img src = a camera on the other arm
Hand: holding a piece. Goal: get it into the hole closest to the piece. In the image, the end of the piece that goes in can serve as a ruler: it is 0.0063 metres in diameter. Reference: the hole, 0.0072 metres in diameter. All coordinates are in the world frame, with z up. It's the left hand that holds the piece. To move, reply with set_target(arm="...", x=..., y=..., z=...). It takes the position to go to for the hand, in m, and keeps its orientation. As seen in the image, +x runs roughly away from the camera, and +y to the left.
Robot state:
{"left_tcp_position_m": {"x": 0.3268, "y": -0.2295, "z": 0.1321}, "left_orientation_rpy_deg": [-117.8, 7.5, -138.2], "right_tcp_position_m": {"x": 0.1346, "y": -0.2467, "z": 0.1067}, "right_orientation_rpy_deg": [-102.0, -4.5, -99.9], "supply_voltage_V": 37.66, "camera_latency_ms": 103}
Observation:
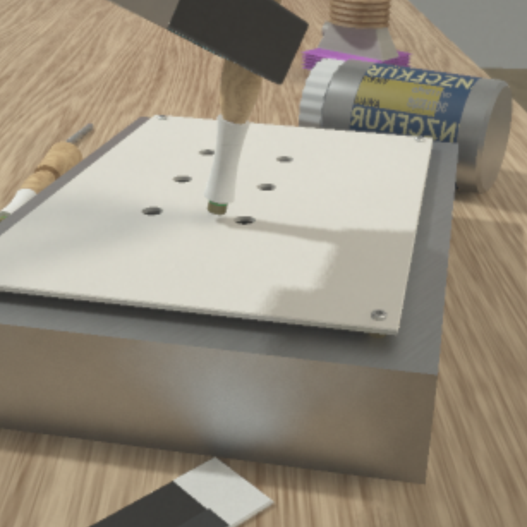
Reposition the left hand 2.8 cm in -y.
set_target(arm="left", x=0.3268, y=-0.2575, z=0.1321)
